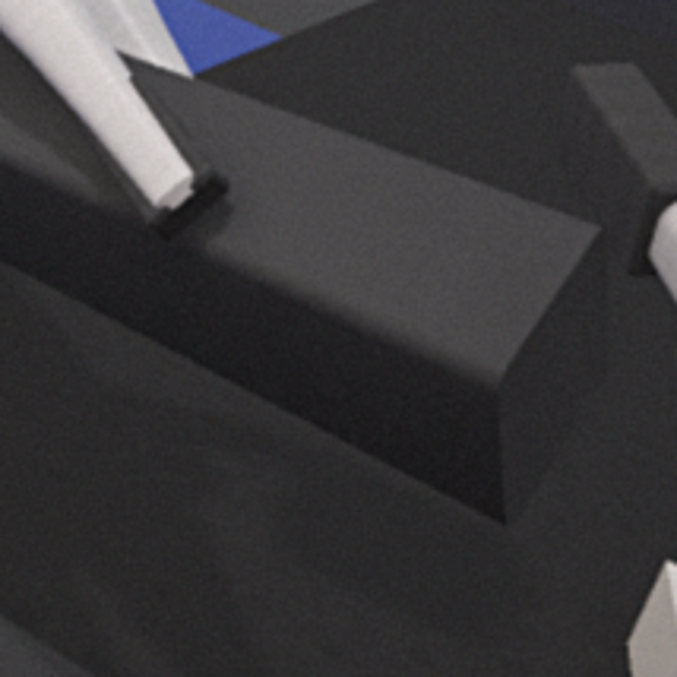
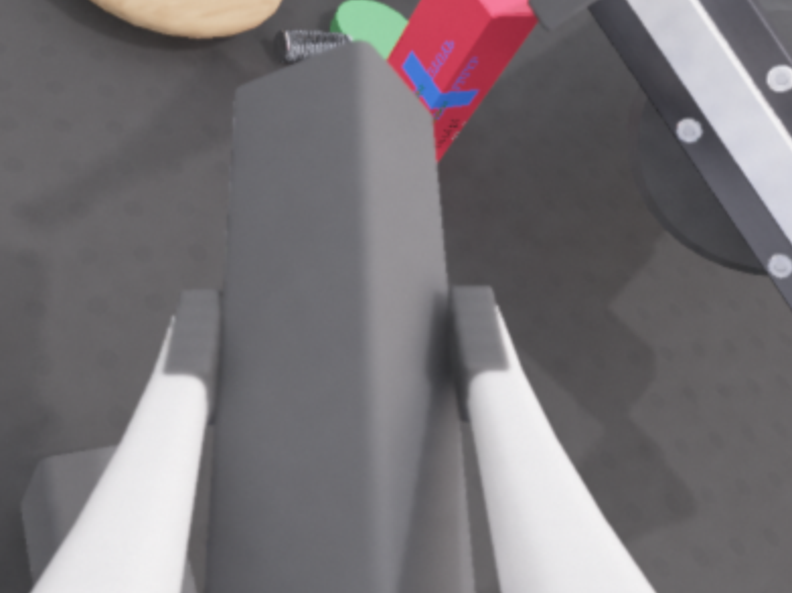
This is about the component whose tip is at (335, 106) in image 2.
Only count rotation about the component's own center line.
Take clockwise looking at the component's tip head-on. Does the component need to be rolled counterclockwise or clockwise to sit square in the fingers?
counterclockwise
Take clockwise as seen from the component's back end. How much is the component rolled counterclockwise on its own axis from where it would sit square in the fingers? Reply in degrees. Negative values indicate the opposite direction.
30
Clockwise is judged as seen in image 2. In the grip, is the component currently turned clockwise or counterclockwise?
counterclockwise
